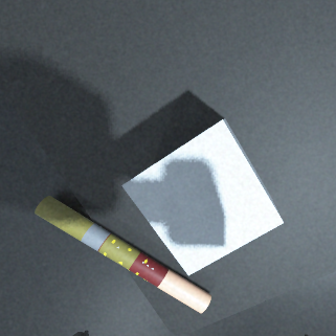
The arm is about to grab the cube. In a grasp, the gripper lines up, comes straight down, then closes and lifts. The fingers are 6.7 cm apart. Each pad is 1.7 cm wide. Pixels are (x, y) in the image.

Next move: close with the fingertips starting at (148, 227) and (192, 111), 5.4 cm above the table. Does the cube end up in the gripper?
No
